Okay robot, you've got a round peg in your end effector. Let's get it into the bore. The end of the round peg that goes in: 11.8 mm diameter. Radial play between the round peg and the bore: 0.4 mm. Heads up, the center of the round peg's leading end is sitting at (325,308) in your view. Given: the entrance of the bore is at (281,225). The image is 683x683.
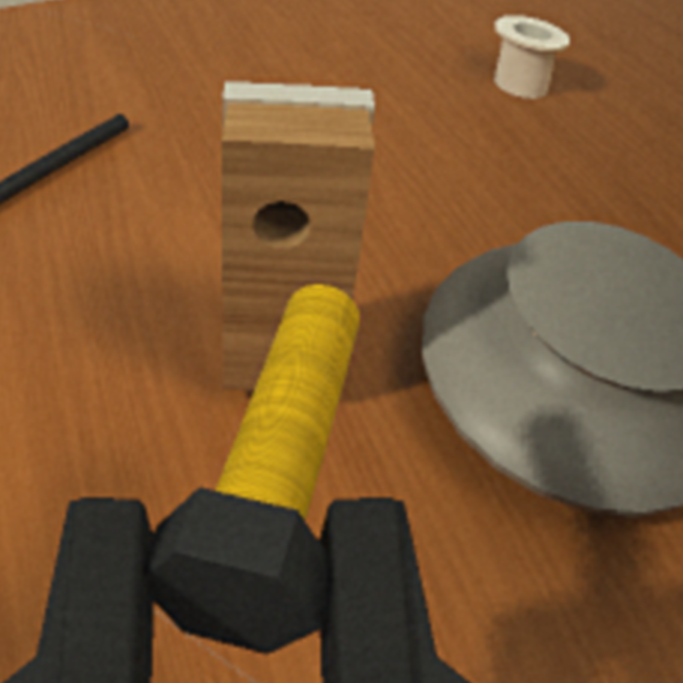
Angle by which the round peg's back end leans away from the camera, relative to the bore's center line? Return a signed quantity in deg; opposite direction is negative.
-6

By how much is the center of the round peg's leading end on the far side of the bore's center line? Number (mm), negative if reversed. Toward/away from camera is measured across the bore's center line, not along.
-15.1

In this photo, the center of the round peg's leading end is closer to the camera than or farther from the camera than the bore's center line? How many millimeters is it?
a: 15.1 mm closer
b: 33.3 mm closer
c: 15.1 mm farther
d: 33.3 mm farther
a

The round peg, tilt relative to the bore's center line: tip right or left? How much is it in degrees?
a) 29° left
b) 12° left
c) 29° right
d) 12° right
d

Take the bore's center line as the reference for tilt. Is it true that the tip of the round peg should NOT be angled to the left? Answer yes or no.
no
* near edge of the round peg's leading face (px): (326,288)
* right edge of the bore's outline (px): (311,225)
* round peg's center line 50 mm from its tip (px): (239,566)
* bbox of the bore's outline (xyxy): [252, 201, 310, 247]
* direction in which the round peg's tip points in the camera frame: [0.28, -0.61, 0.75]
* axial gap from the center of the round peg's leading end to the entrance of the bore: 41.8 mm
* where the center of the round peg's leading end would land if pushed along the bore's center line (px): (320,166)
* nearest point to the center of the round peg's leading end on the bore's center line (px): (276,370)
